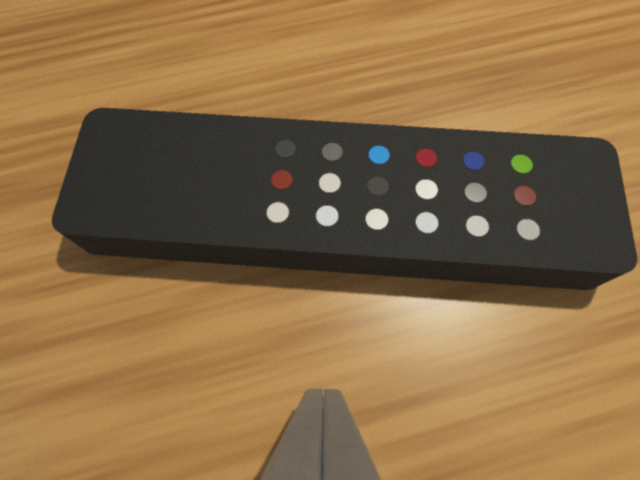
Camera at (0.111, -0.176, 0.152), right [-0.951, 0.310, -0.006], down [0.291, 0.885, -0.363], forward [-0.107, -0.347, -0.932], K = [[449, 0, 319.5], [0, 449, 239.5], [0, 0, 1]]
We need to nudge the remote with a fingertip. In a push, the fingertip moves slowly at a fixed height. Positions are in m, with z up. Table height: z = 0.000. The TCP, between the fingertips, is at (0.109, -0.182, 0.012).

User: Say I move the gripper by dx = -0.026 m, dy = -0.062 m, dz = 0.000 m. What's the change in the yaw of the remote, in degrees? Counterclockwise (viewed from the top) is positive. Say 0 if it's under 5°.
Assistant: 0

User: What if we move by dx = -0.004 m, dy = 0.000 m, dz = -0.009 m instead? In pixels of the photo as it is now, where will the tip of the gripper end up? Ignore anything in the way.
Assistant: (336, 390)

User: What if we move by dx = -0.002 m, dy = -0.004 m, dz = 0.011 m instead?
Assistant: (326, 376)

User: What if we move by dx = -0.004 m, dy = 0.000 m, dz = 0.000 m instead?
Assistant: (335, 389)

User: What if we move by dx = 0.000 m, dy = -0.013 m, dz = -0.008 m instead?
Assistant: (311, 355)
